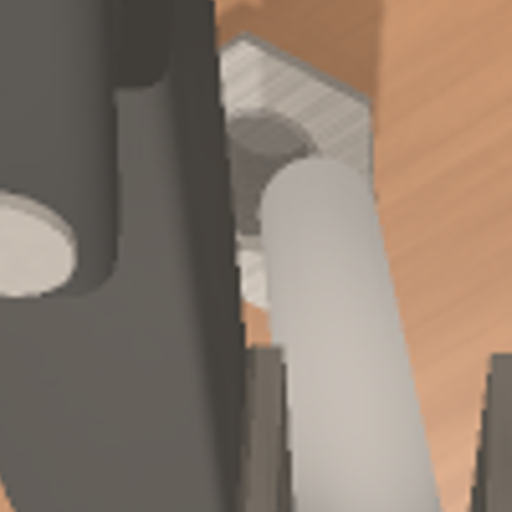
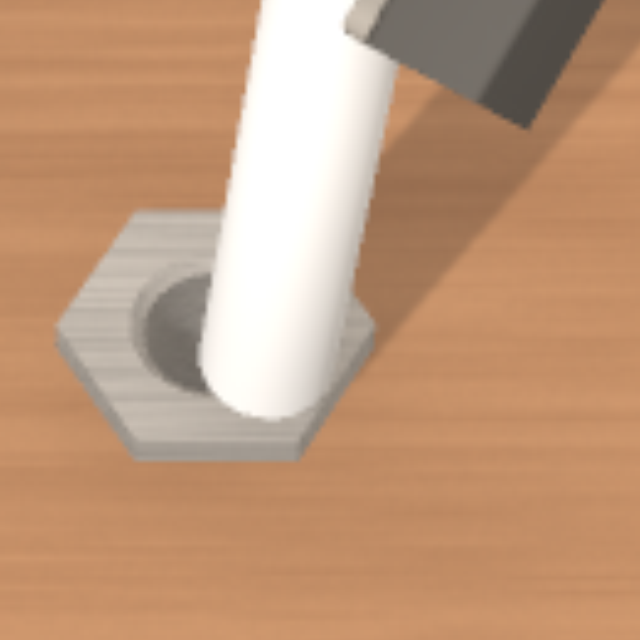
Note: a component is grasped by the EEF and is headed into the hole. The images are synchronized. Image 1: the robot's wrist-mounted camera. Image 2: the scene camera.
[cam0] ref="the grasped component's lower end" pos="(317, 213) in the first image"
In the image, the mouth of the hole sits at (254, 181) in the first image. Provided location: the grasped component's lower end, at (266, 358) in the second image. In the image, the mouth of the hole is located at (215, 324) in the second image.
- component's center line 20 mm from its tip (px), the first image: (335, 329)
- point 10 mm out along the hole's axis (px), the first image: (244, 231)
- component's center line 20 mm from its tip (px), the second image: (298, 195)
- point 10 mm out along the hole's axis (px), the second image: (218, 234)
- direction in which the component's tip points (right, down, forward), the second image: [-0.11, 0.58, 0.81]
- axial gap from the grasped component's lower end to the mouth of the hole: 2.0 mm
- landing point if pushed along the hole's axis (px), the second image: (266, 376)
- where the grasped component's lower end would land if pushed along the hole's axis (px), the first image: (318, 203)
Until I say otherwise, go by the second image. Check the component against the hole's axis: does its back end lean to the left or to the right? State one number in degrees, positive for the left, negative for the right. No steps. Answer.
-5
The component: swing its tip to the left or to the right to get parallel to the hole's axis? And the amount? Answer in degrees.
5° right
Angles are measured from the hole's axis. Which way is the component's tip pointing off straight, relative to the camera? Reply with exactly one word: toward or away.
away
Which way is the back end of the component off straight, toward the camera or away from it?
Toward the camera, by 4°.
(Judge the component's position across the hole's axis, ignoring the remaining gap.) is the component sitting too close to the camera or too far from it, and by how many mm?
too close to the camera, 4.0 mm
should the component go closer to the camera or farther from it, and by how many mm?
farther from the camera, 4.0 mm
